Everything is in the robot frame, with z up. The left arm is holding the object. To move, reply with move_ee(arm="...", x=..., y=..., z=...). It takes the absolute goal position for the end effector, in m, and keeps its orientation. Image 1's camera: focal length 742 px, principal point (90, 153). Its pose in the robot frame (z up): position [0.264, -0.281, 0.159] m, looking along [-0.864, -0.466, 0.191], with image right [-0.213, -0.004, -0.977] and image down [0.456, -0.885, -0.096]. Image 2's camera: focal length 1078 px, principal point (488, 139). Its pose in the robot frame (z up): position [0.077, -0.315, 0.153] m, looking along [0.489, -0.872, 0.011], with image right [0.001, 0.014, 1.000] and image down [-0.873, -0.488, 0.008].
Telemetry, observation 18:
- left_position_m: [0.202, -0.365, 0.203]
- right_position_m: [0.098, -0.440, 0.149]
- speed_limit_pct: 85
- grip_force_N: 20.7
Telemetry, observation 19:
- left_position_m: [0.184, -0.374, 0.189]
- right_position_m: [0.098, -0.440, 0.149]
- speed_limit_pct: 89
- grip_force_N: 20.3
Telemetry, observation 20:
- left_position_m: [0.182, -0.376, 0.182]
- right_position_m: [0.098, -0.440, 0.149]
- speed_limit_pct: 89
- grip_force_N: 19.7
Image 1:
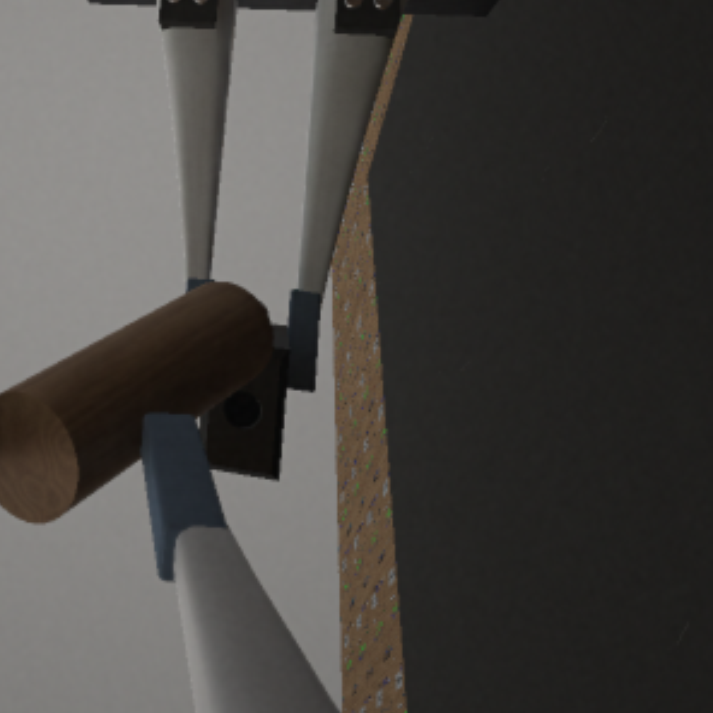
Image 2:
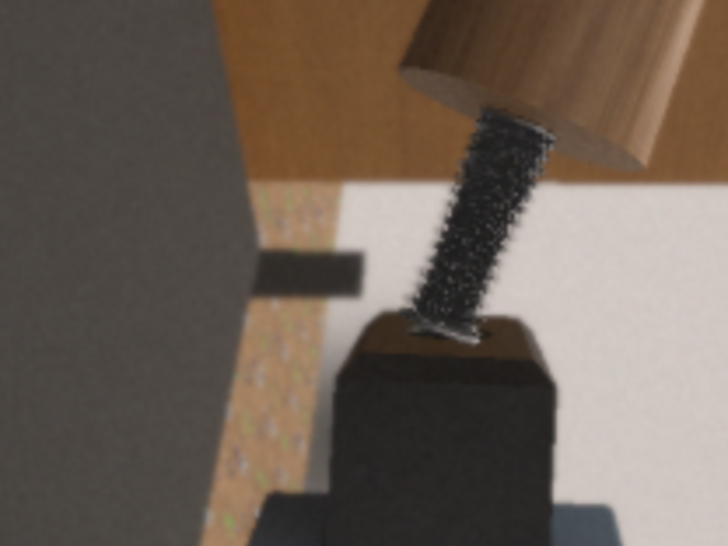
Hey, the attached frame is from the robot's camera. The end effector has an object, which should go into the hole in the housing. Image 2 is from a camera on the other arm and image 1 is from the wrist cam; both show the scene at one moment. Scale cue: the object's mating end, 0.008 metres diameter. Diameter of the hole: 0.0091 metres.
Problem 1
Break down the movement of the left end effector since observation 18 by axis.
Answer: [-0.020, -0.011, -0.021]
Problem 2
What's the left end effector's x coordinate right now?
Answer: 0.182 m
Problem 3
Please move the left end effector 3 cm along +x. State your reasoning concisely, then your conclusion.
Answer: Now at [0.182, -0.376, 0.182]
Move by [0.030, 0.000, 0.000]
x: 0.182 + 0.030 = 0.212
y: -0.376 + 0.000 = -0.376
z: 0.182 + 0.000 = 0.182
=> move_ee(arm="left", x=0.212, y=-0.376, z=0.182)
